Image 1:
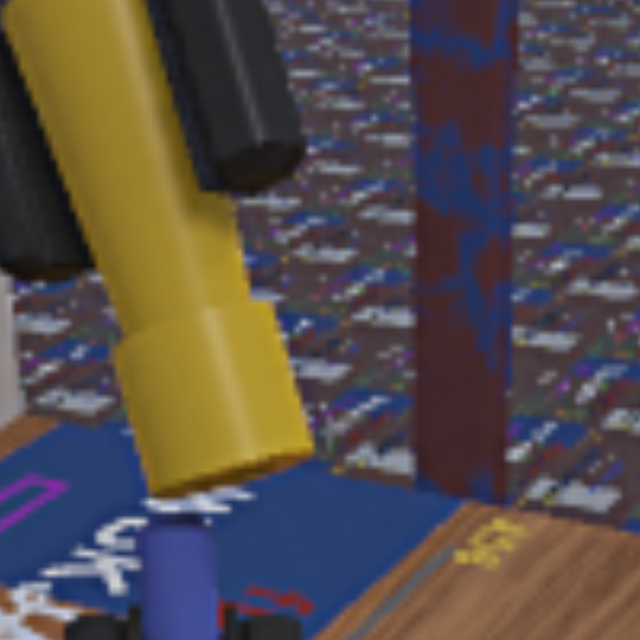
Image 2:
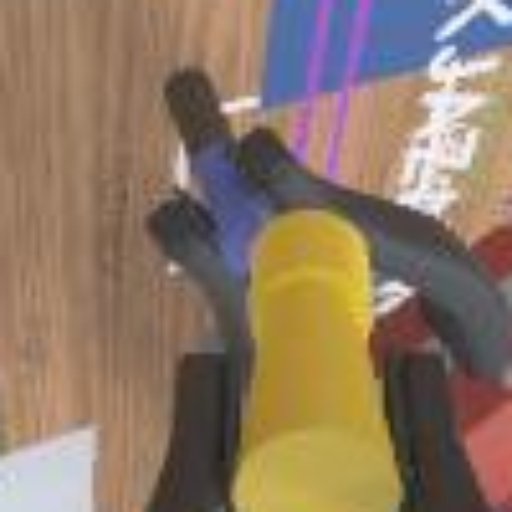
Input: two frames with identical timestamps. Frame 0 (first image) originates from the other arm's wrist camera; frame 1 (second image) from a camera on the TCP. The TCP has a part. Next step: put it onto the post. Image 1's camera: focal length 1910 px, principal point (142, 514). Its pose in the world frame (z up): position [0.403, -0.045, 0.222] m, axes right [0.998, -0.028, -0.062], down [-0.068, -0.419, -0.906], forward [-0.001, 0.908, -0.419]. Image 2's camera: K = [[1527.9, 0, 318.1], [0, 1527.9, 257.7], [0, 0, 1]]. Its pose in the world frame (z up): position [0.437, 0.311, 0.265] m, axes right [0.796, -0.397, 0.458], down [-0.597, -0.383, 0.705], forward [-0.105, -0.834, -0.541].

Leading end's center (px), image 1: (233, 477)
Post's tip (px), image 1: (171, 513)
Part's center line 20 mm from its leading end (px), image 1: (178, 286)
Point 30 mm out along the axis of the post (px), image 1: (151, 223)
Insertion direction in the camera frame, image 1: [0.07, 0.99, -0.09]
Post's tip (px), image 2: (251, 255)
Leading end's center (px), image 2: (308, 259)
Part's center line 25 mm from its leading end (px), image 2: (312, 360)
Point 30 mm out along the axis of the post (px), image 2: (289, 353)
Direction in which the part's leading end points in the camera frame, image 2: [-0.02, -0.53, 0.85]
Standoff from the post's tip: 2.8 mm
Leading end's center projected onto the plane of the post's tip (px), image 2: (305, 251)
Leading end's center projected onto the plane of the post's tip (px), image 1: (235, 505)
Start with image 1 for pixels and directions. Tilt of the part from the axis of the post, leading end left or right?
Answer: Right
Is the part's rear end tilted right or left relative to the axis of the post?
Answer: Left
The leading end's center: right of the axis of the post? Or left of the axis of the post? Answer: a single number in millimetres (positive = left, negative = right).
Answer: -6.4
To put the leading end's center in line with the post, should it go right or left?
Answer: Left
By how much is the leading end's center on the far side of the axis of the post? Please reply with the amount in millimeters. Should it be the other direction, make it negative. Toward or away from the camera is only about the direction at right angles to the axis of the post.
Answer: -4.5
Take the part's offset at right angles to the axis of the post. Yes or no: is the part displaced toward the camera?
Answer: Yes
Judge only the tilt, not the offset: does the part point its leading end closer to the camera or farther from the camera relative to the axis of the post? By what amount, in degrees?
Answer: 0°
